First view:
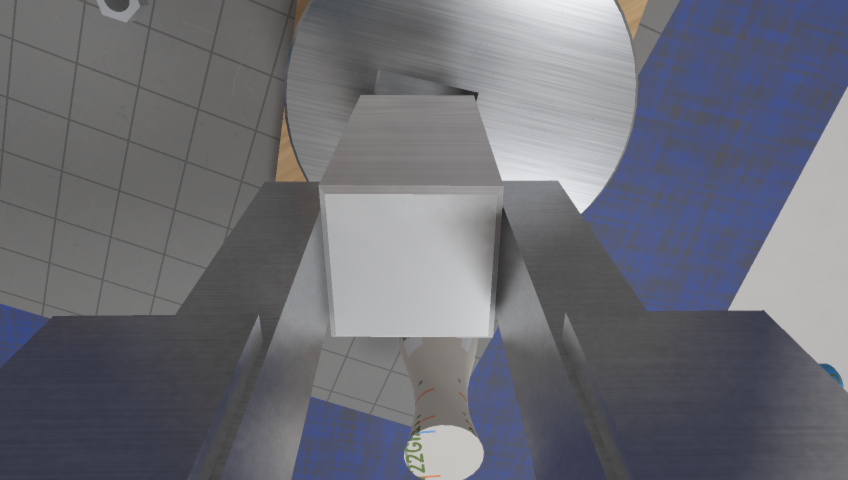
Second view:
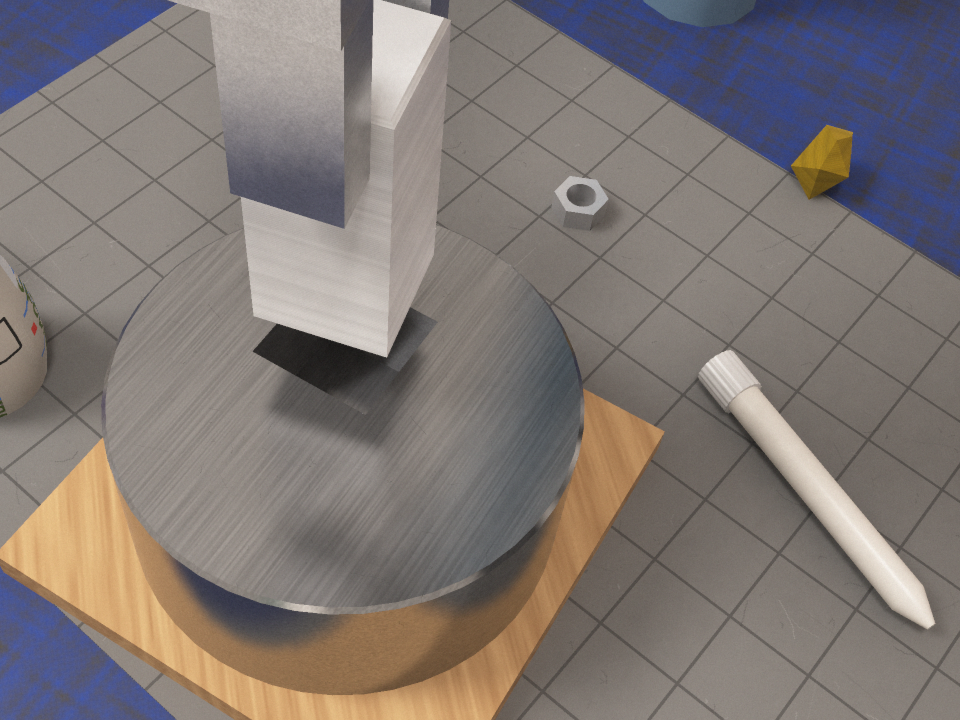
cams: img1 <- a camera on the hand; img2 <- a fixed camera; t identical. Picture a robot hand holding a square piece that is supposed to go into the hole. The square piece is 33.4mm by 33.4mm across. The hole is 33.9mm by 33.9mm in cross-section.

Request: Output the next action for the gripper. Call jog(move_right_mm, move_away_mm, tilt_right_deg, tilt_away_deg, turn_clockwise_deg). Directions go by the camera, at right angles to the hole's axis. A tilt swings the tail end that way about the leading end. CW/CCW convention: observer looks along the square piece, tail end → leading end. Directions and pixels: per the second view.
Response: jog(0.1, -0.1, 0, -1, 13)
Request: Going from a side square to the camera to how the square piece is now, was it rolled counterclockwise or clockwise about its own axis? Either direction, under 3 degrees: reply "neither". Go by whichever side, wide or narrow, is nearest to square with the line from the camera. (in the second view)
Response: Clockwise
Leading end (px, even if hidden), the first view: (417, 148)
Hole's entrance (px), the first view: (417, 130)
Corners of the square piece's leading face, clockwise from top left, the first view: (365, 98), (469, 98), (465, 195), (369, 194)
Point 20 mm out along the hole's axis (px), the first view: (417, 148)
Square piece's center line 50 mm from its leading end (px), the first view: (414, 214)
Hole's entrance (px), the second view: (346, 336)
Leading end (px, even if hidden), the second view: (345, 287)
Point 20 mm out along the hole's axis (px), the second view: (346, 288)
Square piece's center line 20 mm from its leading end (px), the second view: (345, 233)
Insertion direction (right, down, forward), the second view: [-0.08, 0.56, 0.82]
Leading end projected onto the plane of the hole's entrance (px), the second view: (346, 336)
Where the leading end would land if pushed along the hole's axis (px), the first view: (417, 131)
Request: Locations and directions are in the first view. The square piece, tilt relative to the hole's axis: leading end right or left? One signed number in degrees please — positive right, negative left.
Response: 1
